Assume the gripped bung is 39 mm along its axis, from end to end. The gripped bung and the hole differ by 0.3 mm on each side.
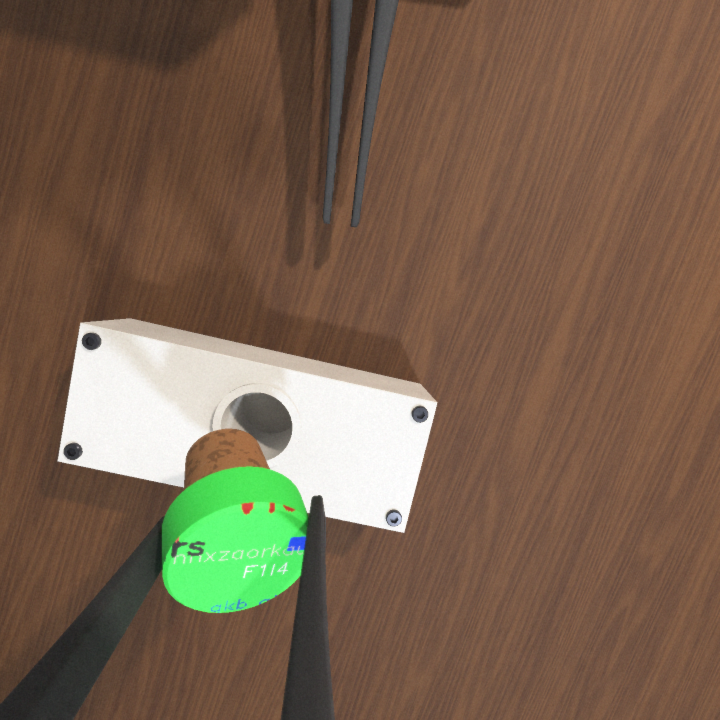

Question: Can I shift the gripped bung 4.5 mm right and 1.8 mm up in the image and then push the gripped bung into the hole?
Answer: Not yet. Tilt the gripped bung's back end 19 degrees left and 21 degrees up in the image, pivoting on its leading end. Then make that move, and guide it straight in.
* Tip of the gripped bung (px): (224, 459)
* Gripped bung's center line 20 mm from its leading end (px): (232, 505)
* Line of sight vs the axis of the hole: 18 degrees
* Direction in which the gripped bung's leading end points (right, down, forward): [-0.35, -0.46, 0.82]
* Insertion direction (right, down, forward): [-0.03, -0.12, 0.99]
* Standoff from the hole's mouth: 29.7 mm
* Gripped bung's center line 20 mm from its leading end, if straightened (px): (205, 483)
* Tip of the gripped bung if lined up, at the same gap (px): (238, 453)
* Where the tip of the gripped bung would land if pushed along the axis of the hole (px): (244, 432)
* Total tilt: 28 degrees
